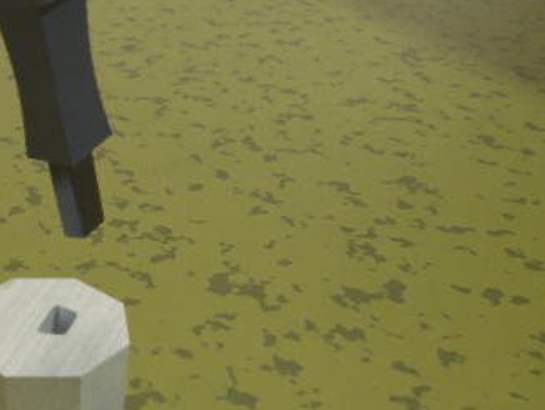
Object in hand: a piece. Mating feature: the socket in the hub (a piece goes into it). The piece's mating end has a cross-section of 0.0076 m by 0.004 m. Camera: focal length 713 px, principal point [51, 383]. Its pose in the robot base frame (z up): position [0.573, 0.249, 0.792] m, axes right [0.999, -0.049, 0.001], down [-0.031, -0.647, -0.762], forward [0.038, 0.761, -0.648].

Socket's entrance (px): [58, 320]
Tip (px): [86, 227]
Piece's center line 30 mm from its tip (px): [48, 45]
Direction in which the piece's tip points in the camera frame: [0.21, 0.70, 0.68]
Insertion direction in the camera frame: [0.00, 0.76, 0.65]
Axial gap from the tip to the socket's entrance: 12.8 mm
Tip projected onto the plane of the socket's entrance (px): [83, 291]

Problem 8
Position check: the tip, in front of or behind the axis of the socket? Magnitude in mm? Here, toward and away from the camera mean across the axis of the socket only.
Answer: Behind, 9.3 mm

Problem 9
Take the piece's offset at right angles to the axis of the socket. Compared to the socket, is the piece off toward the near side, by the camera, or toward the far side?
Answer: Toward the far side, 9.3 mm.

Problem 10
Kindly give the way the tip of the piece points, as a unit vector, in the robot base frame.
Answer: [0.21, 0.05, -0.98]

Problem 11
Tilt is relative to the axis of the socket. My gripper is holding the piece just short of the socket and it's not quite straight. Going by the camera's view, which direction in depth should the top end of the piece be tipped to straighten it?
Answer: Away from the camera

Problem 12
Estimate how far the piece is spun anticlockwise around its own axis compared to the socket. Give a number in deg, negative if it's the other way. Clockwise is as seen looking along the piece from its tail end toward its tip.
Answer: -17.7

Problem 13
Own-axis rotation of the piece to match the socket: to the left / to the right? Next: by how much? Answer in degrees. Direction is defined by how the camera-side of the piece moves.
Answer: Right, 17.7°

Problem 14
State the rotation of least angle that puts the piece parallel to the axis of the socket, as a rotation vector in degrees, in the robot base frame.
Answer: [-3, 12, 0]

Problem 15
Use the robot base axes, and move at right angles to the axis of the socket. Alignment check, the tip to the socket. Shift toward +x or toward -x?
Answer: -x

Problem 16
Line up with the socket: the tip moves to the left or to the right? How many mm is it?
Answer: Left, 4.3 mm

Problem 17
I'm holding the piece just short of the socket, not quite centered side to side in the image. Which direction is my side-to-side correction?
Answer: Leftward.

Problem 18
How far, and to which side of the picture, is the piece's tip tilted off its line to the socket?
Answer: 12.0° to the right

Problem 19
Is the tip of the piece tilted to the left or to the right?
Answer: The tip is tilted to the right.
